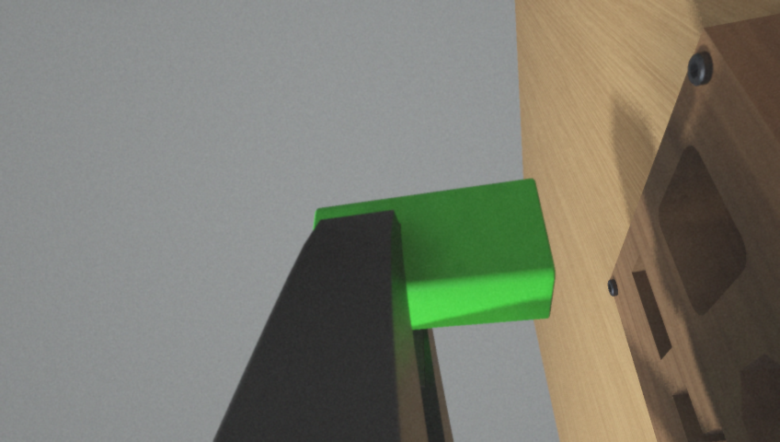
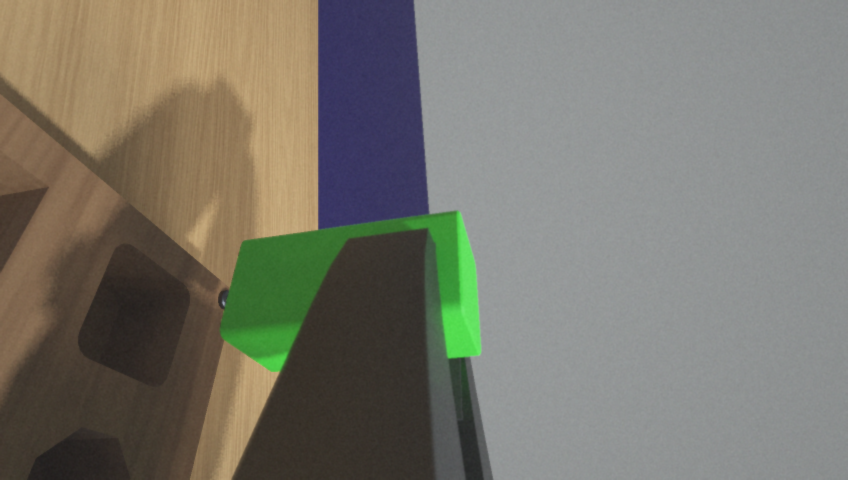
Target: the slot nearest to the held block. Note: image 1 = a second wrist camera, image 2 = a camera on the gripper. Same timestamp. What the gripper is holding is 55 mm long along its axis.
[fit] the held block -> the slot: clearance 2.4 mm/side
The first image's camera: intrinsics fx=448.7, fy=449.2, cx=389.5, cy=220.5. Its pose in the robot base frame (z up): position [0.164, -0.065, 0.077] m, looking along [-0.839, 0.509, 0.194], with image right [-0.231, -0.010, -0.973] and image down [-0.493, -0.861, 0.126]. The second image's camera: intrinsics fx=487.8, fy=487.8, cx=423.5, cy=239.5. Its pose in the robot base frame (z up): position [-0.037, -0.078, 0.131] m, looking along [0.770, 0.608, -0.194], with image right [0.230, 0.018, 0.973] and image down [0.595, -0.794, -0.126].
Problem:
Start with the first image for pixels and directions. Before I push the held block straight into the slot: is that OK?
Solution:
Yes. It's lined up and straight, so guide it straight in.
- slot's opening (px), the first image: [694, 232]
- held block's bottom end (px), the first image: [542, 249]
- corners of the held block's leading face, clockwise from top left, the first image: [534, 175], [556, 272], [549, 319], [531, 232]
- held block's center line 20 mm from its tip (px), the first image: [459, 258]
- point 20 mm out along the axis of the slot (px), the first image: [602, 242]
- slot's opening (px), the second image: [142, 316]
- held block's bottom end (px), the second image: [258, 307]
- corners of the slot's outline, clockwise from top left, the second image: [120, 236], [193, 291], [163, 391], [71, 350]
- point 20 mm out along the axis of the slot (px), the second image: [208, 308]
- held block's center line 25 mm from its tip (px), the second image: [349, 297]
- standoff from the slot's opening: 34.1 mm
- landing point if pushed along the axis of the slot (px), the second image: [144, 319]
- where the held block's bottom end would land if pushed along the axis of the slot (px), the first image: [696, 232]
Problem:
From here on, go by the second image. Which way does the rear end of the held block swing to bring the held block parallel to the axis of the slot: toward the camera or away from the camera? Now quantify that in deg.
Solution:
0°
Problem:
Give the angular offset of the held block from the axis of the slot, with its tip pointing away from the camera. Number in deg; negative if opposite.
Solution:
0
